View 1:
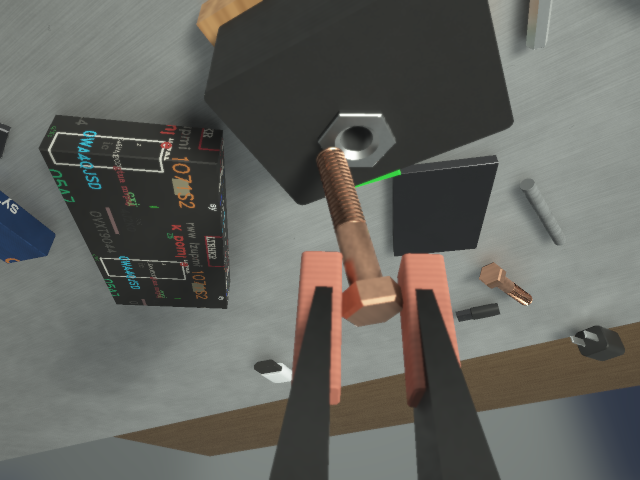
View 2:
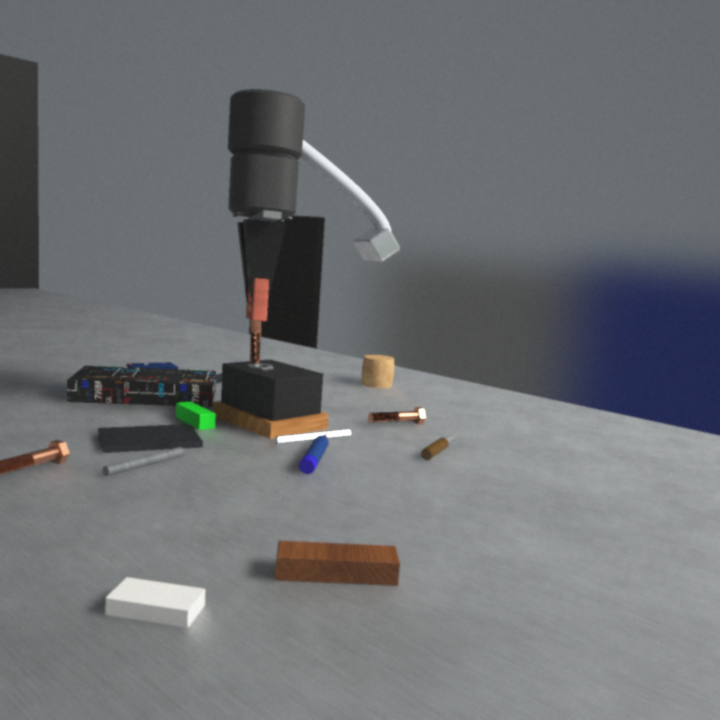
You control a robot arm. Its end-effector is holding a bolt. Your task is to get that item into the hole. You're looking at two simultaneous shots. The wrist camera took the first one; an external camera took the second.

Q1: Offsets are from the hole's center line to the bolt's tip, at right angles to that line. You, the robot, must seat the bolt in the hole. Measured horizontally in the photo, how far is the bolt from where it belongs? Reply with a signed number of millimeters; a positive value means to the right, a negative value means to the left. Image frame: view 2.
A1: -5.6 mm
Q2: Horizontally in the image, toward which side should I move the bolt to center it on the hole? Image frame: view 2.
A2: The right.
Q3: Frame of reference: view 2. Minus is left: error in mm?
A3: -5.6 mm
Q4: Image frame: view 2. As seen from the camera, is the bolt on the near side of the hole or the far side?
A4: far
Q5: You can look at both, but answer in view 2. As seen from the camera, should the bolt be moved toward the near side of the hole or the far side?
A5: near
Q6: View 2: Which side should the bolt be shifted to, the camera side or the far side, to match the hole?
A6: The camera side, 8.0 mm.
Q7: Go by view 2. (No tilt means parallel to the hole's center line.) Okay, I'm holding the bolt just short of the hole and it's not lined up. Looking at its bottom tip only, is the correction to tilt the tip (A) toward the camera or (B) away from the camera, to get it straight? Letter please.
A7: A
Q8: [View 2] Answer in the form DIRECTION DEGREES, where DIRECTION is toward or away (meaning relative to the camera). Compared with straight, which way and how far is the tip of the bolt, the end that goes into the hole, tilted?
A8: away 10
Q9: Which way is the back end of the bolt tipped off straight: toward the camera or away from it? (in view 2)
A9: The back end is tipped toward the camera.
